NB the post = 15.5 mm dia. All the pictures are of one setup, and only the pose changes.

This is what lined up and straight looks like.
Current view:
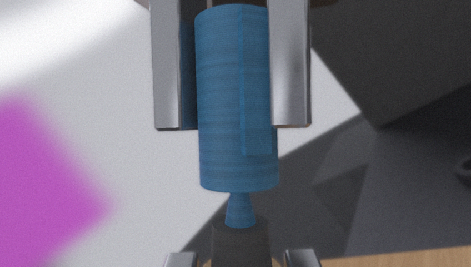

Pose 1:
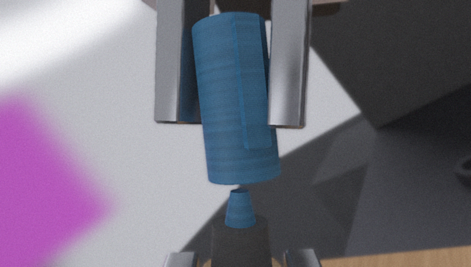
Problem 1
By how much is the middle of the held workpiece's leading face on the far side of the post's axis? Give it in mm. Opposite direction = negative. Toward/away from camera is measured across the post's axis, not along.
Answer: 5.0
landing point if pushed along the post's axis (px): (244, 185)

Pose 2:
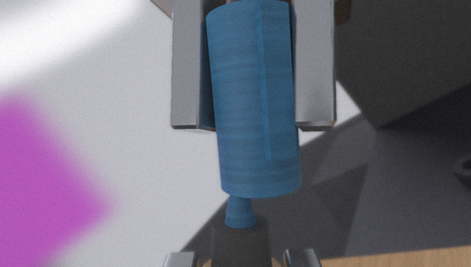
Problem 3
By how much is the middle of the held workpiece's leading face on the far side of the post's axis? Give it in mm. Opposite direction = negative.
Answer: -0.8
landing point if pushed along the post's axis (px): (260, 191)
